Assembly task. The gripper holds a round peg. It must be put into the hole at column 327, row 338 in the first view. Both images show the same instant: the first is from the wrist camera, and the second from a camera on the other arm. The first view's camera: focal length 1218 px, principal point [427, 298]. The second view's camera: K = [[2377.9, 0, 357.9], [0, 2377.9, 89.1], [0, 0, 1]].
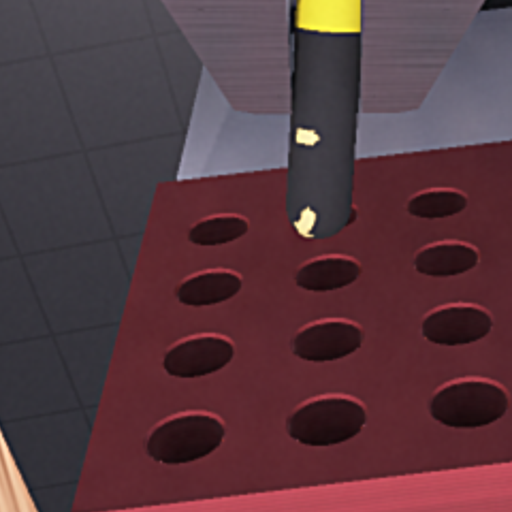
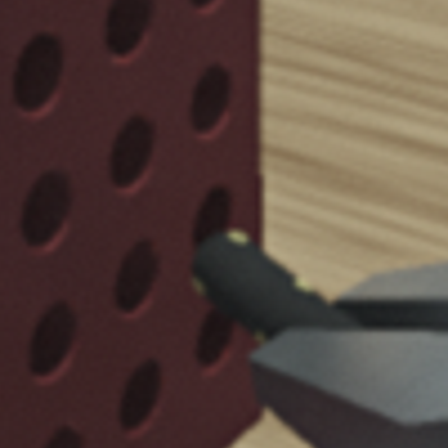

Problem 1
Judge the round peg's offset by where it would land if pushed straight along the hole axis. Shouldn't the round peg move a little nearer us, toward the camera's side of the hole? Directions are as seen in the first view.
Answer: Yes
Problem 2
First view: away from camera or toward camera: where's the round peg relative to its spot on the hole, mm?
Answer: away from camera, 9.4 mm
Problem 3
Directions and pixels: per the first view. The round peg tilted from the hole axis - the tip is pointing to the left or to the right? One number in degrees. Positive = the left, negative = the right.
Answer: +13
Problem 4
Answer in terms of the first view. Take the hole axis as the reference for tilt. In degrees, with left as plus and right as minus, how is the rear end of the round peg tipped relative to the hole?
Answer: -13°
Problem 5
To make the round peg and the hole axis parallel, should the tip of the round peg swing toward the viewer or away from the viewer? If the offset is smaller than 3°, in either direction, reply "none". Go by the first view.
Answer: away
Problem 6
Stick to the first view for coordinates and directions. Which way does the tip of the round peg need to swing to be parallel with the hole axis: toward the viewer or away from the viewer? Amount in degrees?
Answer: 14° away
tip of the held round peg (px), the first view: [316, 237]
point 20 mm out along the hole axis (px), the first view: [301, 189]
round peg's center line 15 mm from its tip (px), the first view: [324, 114]
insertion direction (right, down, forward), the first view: [0.10, 0.84, 0.54]
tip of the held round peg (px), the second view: [203, 249]
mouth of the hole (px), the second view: [134, 153]
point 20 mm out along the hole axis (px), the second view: [294, 197]
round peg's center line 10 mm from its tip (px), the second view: [268, 301]
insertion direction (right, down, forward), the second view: [-0.87, -0.22, 0.45]
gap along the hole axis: 0.0086 m
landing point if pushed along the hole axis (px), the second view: [137, 230]
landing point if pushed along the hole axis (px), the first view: [326, 296]
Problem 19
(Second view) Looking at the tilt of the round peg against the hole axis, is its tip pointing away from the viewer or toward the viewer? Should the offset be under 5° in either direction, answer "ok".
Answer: ok
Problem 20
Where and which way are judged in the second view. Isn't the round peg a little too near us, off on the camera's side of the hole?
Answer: No
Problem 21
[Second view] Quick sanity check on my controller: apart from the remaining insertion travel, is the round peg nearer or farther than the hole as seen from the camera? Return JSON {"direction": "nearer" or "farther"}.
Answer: {"direction": "farther"}
